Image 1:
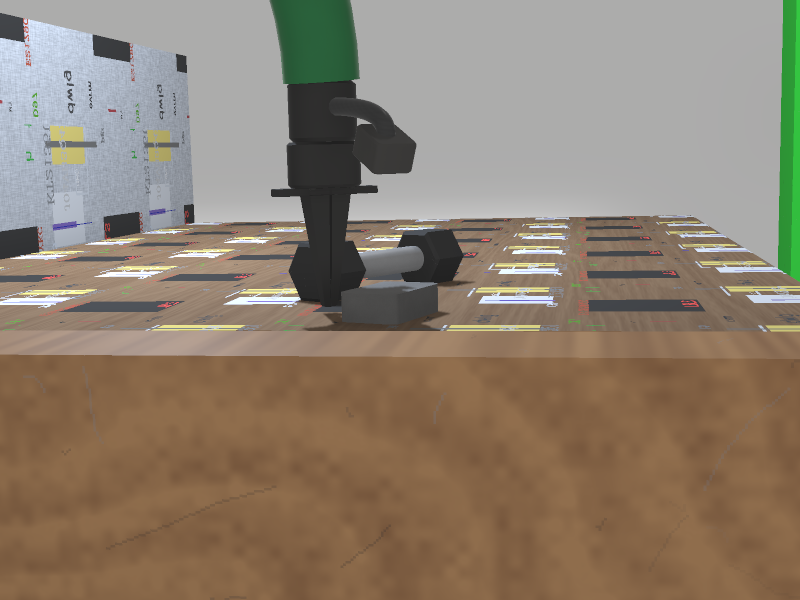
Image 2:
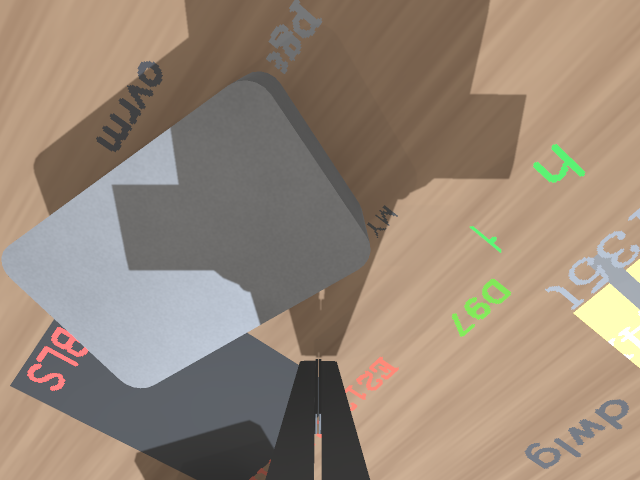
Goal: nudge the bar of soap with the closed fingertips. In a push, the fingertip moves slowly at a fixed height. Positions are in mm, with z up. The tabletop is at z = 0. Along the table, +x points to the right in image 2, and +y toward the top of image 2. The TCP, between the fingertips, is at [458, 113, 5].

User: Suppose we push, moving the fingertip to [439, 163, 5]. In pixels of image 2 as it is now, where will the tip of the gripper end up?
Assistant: [246, 220]

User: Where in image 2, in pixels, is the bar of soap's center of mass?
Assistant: [196, 238]

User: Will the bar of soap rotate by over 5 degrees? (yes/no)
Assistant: yes
